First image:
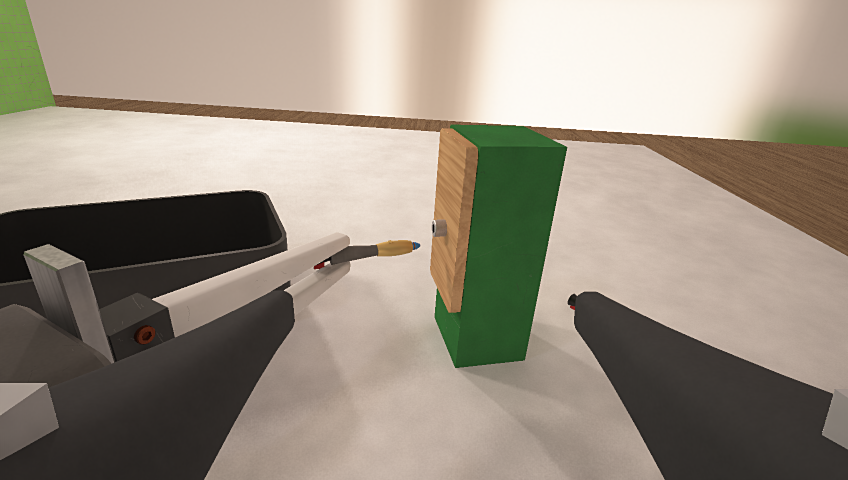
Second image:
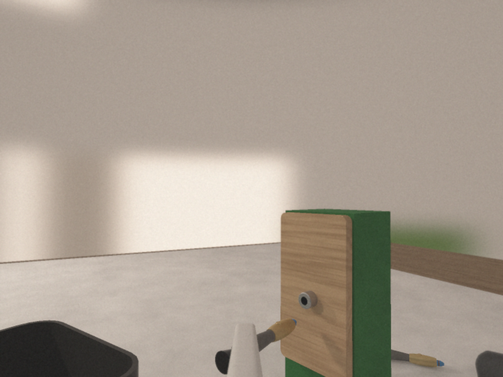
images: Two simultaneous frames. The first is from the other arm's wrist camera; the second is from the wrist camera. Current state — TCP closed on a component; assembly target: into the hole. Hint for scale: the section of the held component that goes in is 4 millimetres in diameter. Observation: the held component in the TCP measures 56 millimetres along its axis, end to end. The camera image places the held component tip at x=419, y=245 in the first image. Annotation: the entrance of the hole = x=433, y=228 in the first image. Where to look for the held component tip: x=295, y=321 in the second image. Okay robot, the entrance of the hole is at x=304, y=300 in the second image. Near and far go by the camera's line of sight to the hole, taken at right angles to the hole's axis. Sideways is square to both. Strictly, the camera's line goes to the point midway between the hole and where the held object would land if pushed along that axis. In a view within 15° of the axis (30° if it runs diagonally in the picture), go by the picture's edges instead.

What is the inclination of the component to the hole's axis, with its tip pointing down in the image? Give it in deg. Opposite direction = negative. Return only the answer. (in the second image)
-4
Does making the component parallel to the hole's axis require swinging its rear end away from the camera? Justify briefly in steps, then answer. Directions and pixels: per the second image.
If it were straight, the component would be seen about 44° from end-on
It's seen about 35° from end-on
Its rear end leans 44 - 35 = 9° towards the camera, so its tip points away from the camera
Answer: Yes
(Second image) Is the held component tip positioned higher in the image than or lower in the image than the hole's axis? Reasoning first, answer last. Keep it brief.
Tip at x=295, y=321, hole at x=304, y=300
Gap along the axis ≈ 6.5 mm
Pushed straight in, it lands at x=303, y=318
Its miss has a component of 16.2 px down in the image
Scale that way ≈ 1.99 px/mm
Offset = 16.2 / 1.99 = 8.1 mm
Answer: Lower
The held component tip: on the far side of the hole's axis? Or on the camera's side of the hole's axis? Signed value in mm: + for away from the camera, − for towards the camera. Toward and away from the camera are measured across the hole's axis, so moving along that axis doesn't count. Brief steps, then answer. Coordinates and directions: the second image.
The second image: tip at x=295, y=321, hole at x=304, y=300
The first image: tip at x=419, y=245, hole at x=433, y=228
Let g be the gap along the axis, d the offset away from the second image's camera, and s the offset downward in the second image
s ≈ 8.1 mm
In the second image it looks 8.1 mm out along the axis: 0.67 g + 0.74 d - 0.02 s = 8.1
In the first image it looks 7.5 mm out along the axis: 0.97 g + 0.24 d - 0.02 s = 7.5
Solving: g = 6.6 mm, d = 5.2 mm
Answer: 5.2
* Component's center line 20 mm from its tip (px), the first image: x=383, y=249
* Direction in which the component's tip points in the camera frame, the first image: [0.92, -0.10, 0.38]
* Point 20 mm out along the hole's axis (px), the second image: x=278, y=309
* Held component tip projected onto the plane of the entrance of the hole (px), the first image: x=431, y=244
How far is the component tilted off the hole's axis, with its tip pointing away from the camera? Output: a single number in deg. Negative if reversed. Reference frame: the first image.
10
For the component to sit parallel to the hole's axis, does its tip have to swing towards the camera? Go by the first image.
Yes
